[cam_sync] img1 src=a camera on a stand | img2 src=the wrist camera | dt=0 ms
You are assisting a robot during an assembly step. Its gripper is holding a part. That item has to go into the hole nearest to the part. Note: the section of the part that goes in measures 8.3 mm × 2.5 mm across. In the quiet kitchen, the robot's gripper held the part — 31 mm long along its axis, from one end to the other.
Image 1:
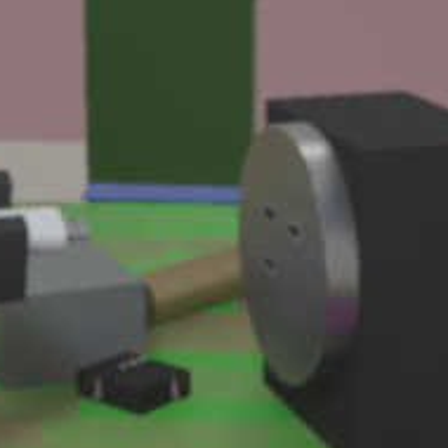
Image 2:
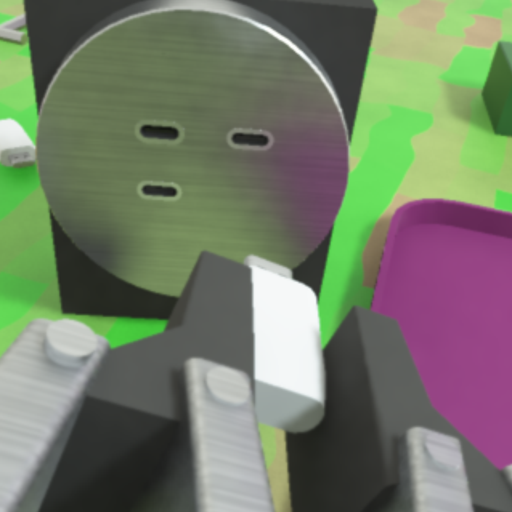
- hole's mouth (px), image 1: (294, 231)
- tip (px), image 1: (86, 228)
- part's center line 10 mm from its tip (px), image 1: (49, 230)
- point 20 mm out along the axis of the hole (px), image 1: (224, 237)
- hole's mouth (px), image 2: (250, 139)
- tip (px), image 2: (268, 267)
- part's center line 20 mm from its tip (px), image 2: (271, 348)
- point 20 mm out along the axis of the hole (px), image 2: (251, 182)
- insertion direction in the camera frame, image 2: [-0.02, -0.69, 0.73]
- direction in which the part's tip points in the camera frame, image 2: [0.00, -0.68, 0.74]
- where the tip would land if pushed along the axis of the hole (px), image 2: (258, 114)
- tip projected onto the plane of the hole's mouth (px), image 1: (296, 211)

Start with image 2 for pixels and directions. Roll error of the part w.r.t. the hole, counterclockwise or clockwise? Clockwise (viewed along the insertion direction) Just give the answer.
clockwise

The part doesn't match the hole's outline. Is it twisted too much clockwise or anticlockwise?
clockwise

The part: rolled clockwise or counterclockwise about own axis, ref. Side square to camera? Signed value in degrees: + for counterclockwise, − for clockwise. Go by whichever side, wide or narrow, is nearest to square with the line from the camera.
-27

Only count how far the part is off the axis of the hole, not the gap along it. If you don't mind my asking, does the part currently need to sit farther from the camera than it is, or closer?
farther
